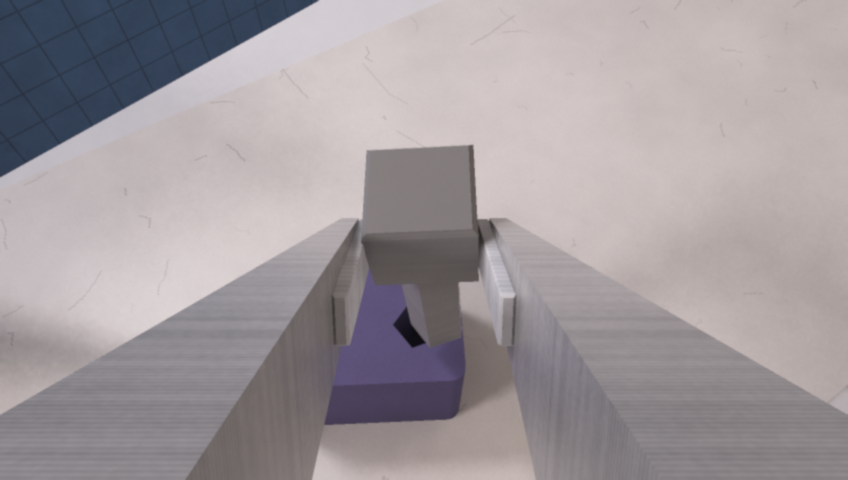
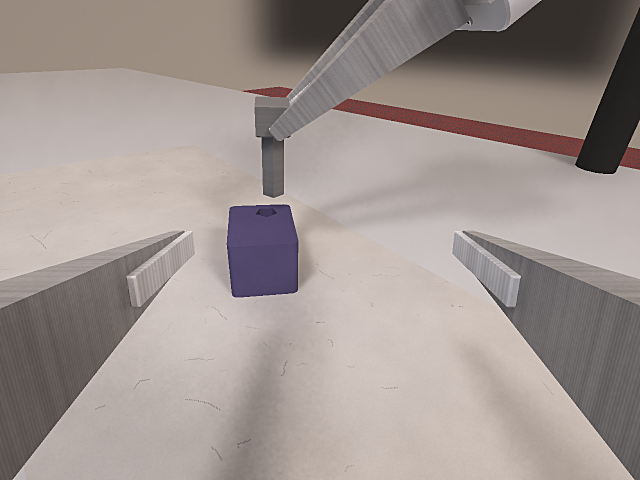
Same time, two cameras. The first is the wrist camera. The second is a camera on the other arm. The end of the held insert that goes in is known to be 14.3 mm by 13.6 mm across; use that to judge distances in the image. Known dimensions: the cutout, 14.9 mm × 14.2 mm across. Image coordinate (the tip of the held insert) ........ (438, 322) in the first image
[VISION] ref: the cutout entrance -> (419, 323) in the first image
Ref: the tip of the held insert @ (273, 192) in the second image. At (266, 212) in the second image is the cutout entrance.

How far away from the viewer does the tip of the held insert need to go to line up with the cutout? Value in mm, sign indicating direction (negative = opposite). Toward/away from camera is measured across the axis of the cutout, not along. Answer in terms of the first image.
5.2

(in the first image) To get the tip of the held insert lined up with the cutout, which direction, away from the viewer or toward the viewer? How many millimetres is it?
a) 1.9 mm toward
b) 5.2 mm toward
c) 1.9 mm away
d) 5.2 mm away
d
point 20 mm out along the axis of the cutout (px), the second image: (265, 185)
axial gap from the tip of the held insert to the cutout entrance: 12.3 mm
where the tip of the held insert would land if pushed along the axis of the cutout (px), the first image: (437, 340)
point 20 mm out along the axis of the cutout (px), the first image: (419, 292)
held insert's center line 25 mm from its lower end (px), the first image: (432, 280)

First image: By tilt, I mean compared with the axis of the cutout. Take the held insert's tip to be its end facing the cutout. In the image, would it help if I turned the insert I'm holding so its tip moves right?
No

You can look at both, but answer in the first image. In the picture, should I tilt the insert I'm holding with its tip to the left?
Yes
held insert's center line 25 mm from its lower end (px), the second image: (272, 159)

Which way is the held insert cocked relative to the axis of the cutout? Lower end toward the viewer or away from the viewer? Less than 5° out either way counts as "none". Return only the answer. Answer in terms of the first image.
none

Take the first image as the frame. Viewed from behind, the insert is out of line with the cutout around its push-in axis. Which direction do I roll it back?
Counterclockwise

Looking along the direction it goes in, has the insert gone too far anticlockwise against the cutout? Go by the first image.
No
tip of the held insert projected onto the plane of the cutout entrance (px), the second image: (273, 208)
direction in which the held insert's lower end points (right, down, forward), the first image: [0.08, 0.52, 0.85]

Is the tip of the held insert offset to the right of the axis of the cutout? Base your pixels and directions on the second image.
yes

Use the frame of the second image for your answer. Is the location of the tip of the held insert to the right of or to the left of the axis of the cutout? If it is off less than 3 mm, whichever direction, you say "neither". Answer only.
right
